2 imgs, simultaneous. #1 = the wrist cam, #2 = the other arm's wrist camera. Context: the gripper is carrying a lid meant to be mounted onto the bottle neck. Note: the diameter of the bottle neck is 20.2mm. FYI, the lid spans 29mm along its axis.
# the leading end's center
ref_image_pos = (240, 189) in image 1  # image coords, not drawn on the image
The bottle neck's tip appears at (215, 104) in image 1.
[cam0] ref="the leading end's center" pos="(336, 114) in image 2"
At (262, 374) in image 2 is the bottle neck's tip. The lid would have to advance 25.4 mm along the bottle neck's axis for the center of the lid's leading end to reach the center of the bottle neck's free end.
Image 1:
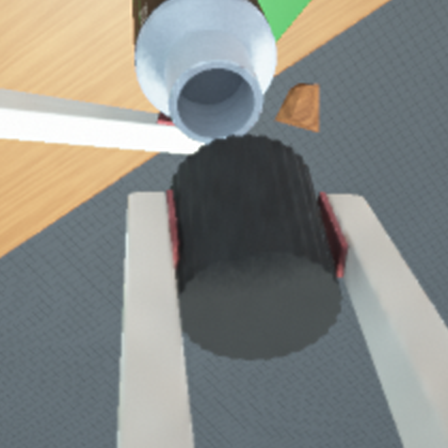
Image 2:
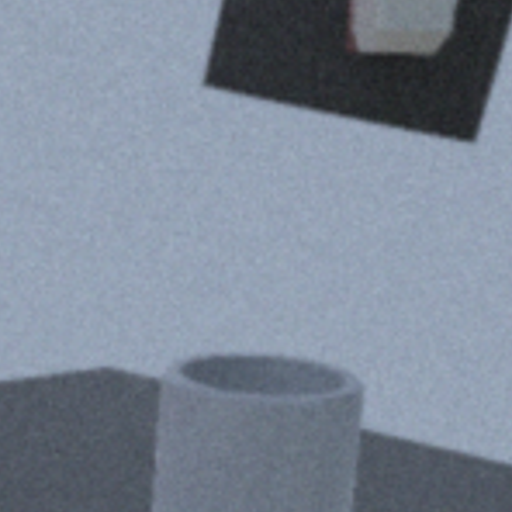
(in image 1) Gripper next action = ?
Swing the lid's tail end 3.3° right and 9.0° closer to the camera, pivoting on its leading end. Shift the lid 0.7 mm left and 6.0 mm closer to the camera. Then push it straight on.
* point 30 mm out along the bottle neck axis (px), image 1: (233, 176)
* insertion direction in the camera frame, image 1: [-0.01, -0.47, 0.88]
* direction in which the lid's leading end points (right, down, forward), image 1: [0.01, -0.61, 0.79]
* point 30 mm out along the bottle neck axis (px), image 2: (290, 63)
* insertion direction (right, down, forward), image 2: [-0.03, 0.95, 0.30]
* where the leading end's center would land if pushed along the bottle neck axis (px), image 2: (310, 369)
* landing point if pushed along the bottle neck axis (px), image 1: (225, 127)

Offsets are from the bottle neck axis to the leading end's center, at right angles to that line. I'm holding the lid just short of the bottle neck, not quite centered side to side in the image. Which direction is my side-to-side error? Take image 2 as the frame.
Rightward.

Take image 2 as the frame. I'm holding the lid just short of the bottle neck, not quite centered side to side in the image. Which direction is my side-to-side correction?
Leftward.
